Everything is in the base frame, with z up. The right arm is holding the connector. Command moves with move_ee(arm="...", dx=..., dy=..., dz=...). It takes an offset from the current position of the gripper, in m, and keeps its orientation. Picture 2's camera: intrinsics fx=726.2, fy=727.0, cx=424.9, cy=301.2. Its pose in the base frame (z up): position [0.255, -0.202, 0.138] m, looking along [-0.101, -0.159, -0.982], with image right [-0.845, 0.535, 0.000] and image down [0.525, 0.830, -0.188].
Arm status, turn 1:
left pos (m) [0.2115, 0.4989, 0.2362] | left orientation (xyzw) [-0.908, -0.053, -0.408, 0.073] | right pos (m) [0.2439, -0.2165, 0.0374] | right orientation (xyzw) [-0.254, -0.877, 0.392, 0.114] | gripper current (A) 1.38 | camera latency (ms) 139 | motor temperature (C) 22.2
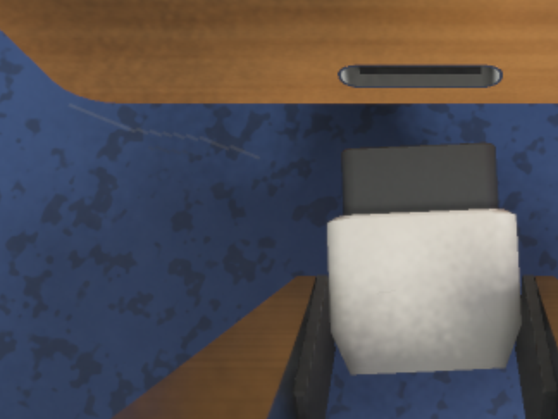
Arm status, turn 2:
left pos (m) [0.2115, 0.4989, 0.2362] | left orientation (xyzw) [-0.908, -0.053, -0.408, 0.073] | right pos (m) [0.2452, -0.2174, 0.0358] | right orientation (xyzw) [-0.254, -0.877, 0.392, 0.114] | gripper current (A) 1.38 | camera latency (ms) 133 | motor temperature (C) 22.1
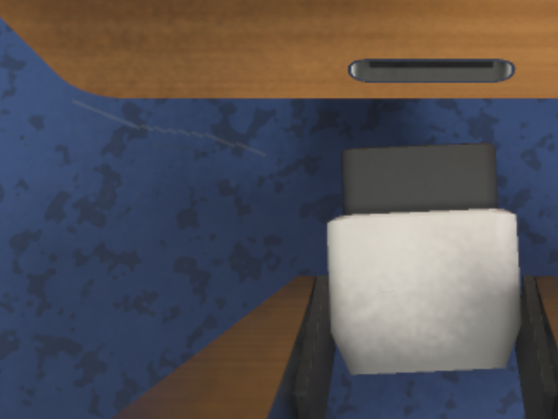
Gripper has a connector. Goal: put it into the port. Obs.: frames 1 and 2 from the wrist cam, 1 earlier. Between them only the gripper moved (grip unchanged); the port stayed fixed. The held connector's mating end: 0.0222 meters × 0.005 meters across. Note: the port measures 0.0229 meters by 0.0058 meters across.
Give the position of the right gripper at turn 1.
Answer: [0.2439, -0.2165, 0.0374]
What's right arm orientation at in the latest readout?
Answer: [-0.254, -0.877, 0.392, 0.114]
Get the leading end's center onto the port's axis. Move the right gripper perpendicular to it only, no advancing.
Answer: move_ee(arm="right", dx=-0.0016, dy=0.0010, dz=0.0022)
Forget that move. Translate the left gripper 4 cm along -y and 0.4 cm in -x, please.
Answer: move_ee(arm="left", dx=-0.0040, dy=-0.0400, dz=0.0000)
